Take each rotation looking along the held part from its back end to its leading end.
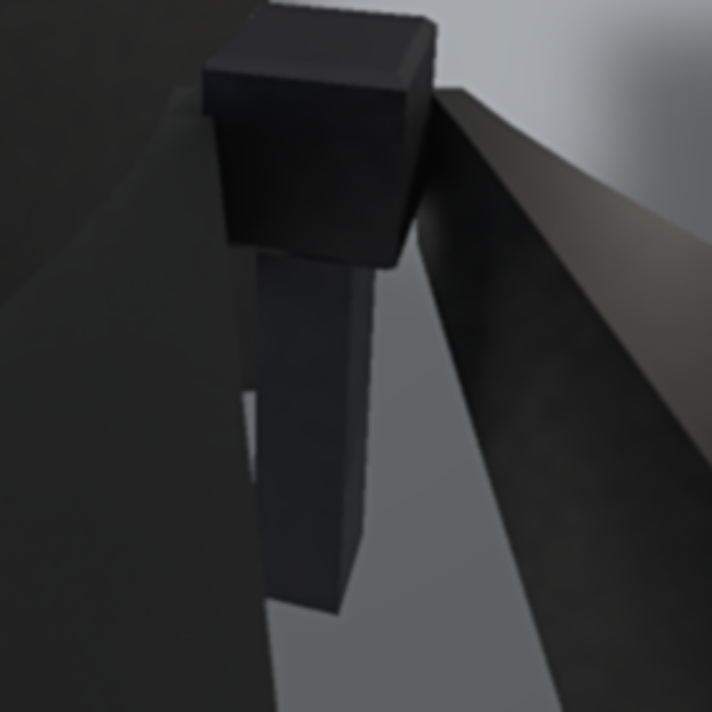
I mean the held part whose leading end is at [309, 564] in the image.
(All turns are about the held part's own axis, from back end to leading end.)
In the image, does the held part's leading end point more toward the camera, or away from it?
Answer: Away
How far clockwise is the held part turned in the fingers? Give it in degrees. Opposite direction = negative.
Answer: +19
